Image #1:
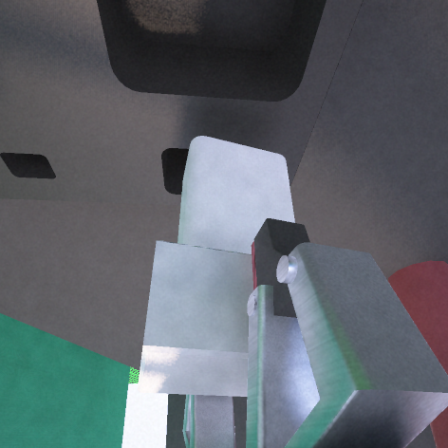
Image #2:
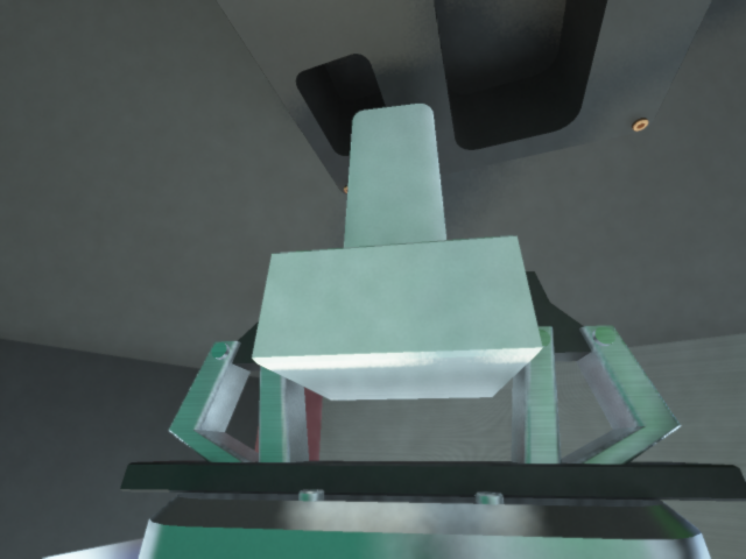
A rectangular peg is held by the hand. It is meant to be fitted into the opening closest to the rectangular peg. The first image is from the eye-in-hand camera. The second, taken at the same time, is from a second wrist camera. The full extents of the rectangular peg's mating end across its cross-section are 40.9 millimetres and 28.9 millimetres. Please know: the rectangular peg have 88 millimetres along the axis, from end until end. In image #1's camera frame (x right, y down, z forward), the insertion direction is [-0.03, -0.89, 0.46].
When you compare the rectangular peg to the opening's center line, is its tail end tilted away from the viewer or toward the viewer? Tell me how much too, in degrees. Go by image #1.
toward, 1°
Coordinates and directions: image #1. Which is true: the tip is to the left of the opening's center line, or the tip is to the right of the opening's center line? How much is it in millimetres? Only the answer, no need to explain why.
right, 13.3 mm
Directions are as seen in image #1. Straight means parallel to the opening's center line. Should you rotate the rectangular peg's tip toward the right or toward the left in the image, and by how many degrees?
Toward the left, 2°
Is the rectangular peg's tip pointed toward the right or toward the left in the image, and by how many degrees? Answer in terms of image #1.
Toward the right, 2°
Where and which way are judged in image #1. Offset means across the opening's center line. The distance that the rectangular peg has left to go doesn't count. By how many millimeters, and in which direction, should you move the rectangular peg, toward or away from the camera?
14.7 mm away from the camera
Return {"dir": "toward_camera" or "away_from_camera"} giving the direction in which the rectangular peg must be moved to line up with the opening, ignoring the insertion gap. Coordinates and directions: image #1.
{"dir": "away_from_camera"}
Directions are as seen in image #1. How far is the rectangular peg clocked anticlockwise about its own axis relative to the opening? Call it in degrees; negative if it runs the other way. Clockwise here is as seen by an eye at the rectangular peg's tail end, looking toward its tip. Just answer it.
-10
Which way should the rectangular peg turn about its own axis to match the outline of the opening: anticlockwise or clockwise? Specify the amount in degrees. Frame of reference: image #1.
anticlockwise, 10°
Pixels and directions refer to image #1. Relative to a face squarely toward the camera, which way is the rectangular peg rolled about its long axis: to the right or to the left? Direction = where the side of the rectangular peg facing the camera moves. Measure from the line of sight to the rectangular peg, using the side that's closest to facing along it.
right
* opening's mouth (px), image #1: (204, 174)
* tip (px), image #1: (232, 173)
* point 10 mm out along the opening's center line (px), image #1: (204, 189)
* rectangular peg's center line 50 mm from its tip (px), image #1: (235, 271)
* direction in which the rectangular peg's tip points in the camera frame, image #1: [0.00, -0.88, 0.47]
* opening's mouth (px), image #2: (349, 112)
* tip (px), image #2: (396, 154)
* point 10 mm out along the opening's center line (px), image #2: (348, 130)
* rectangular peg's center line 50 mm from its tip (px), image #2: (399, 262)
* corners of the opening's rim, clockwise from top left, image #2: (289, 75), (365, 49), (398, 143), (338, 158)
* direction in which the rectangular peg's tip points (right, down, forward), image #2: [0.00, -0.88, 0.47]
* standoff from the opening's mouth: 16.0 mm
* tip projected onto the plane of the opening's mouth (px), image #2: (396, 126)
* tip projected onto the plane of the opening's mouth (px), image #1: (231, 148)
